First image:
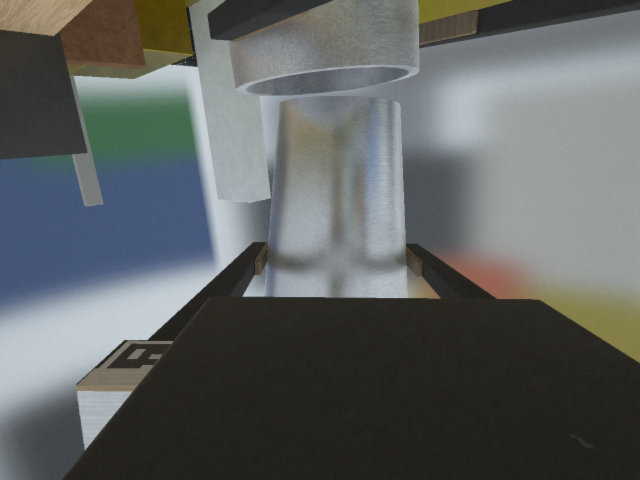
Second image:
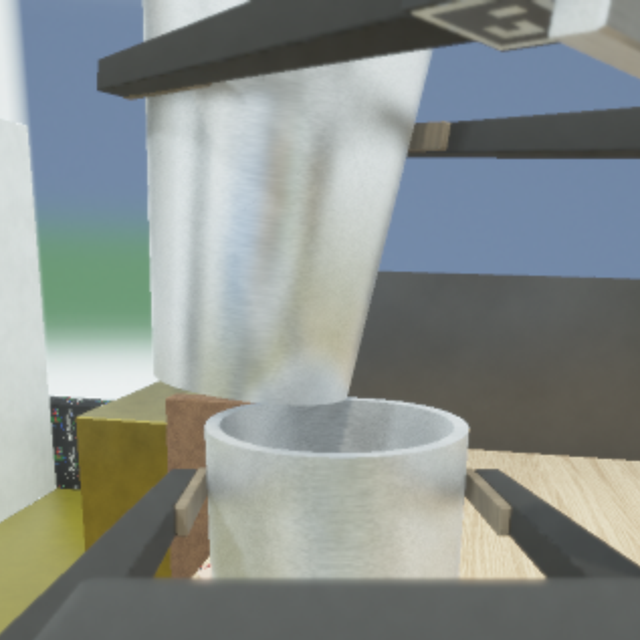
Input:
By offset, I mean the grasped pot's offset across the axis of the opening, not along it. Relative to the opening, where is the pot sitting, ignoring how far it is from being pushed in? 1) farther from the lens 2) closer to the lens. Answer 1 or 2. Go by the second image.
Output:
1
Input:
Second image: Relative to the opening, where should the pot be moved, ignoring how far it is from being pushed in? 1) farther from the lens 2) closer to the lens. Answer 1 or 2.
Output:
2
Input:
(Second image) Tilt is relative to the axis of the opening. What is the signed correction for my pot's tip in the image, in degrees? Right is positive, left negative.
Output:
7.3°
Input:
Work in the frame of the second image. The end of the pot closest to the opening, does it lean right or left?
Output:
It leans left.
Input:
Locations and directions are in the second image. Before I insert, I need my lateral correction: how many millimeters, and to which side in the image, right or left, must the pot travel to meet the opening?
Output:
21.1 mm, right
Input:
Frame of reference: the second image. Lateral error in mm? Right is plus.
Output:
-21.1 mm
